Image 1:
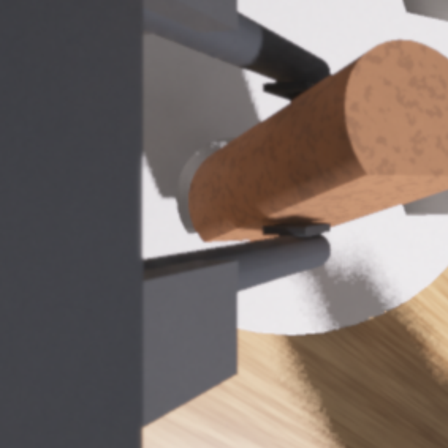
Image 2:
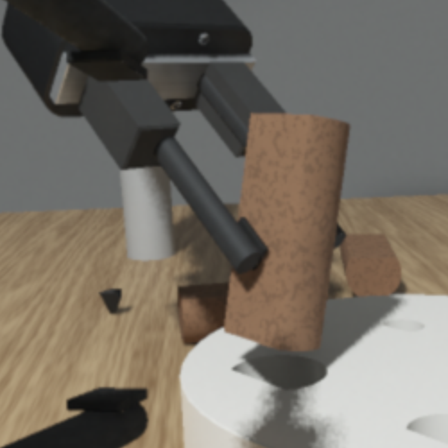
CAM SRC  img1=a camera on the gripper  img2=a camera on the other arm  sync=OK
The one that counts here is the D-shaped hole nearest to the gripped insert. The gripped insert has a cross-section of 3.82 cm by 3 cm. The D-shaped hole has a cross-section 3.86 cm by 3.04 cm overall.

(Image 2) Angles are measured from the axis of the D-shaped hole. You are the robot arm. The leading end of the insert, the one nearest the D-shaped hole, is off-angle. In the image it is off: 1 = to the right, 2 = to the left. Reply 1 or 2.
2
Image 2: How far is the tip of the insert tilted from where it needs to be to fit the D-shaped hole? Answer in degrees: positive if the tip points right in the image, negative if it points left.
-9°
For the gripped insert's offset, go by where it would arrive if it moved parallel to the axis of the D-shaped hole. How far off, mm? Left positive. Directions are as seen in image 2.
2 mm
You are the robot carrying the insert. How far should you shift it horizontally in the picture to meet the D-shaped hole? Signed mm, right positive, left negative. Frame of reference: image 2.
+2 mm
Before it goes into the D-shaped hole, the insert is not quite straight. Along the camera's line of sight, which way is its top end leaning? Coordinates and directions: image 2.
Away from the camera
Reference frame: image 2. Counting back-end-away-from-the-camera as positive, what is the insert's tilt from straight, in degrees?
8 degrees
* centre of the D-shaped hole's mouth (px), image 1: (237, 197)
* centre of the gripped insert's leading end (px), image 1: (251, 204)
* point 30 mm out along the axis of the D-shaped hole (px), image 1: (281, 198)
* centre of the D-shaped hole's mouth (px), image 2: (278, 371)
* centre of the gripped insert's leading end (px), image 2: (271, 339)
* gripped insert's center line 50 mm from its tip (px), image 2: (288, 210)
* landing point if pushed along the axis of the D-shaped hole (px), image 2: (272, 372)
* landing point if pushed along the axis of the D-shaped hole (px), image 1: (233, 204)
